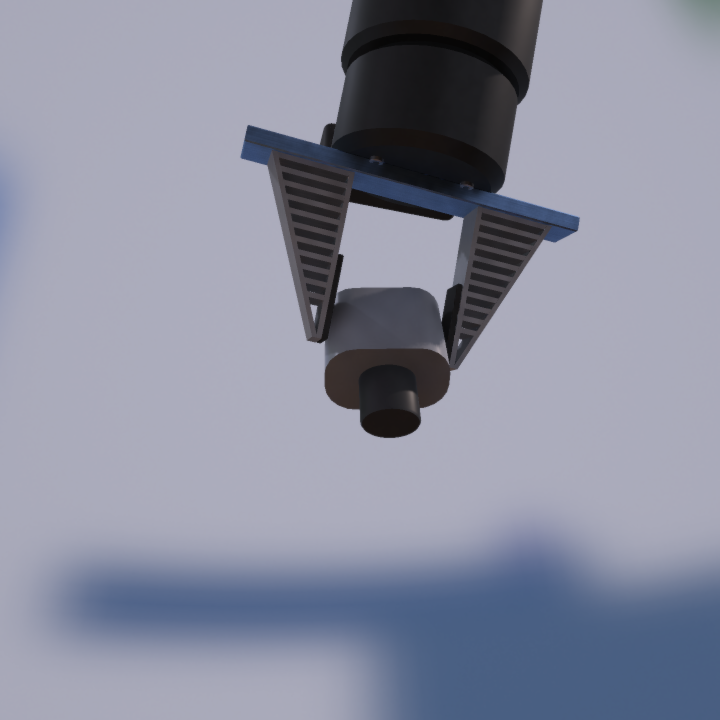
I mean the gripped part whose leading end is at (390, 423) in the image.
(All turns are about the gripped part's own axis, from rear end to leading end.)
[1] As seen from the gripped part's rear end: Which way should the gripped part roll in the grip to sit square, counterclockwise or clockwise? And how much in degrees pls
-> Counterclockwise, 17°

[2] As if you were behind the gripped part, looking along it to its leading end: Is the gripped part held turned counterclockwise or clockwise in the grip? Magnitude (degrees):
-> Clockwise, 17°
